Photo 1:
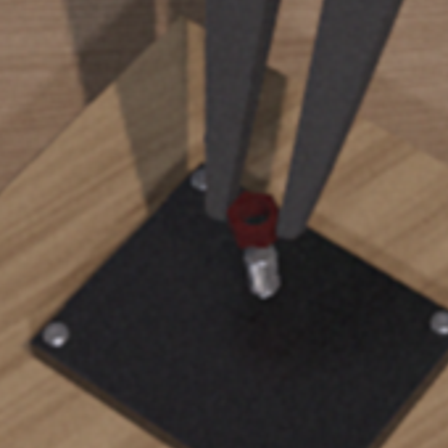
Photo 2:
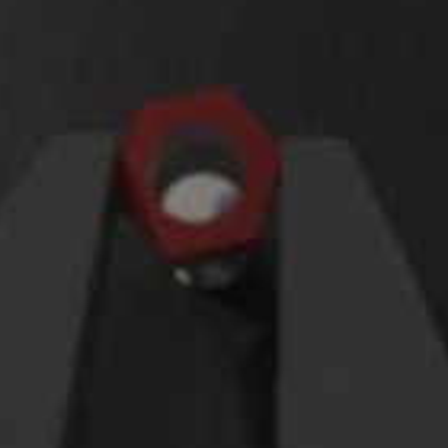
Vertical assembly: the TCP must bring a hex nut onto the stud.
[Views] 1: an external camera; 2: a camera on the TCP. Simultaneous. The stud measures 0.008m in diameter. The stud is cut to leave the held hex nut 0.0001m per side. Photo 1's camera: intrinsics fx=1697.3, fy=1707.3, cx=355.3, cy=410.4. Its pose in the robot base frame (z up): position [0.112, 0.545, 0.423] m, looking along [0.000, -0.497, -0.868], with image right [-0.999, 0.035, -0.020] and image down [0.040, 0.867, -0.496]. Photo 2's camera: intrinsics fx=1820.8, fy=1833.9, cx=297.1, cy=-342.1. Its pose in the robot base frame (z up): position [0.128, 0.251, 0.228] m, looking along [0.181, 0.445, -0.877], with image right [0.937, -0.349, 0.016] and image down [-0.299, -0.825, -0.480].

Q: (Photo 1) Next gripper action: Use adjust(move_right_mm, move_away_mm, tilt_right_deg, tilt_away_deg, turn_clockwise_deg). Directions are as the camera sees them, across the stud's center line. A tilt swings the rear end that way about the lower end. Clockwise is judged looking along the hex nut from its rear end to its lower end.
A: adjust(0.1, 0.0, 0, 0, 0)
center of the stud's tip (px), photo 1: (259, 252)
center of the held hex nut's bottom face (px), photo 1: (256, 228)
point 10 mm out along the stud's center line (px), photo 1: (257, 229)
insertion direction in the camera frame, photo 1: [0.02, 0.50, 0.87]
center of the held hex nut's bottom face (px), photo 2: (200, 188)
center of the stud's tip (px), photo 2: (203, 216)
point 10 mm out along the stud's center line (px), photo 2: (199, 191)
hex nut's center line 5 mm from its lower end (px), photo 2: (198, 175)
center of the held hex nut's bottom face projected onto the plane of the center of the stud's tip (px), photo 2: (204, 215)
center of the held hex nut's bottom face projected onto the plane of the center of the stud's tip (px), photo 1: (259, 252)
